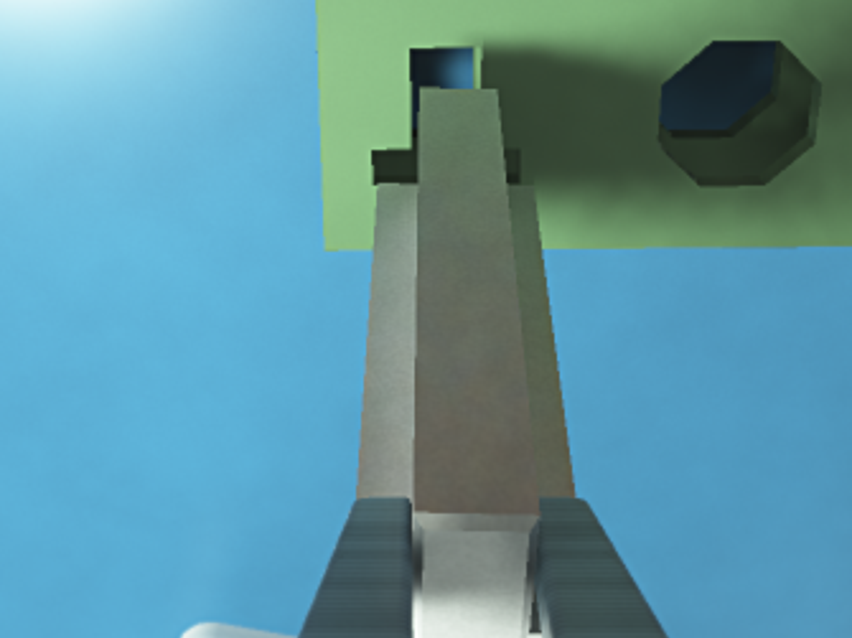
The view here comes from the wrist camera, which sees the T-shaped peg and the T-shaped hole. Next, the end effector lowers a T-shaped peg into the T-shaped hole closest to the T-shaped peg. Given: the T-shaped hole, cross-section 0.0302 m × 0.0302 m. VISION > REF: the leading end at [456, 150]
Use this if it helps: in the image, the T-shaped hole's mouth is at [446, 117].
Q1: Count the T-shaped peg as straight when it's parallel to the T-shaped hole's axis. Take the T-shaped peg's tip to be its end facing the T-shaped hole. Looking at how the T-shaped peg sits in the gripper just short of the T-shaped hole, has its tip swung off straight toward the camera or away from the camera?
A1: Its tip has swung 10° toward the camera.
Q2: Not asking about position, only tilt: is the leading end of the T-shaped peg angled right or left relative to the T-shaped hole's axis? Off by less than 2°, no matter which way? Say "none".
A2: Right
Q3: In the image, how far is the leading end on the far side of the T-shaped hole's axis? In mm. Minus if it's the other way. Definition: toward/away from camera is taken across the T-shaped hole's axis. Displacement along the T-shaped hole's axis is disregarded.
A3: 1.0
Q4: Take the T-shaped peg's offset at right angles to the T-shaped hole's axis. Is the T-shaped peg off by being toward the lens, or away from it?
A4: Away from the lens, 1.0 mm.
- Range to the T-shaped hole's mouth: 21.4 cm
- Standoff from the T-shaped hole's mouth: 12.9 mm
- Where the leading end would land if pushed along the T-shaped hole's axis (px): [452, 121]
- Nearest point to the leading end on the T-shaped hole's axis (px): [449, 146]
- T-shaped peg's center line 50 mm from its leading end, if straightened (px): [474, 309]
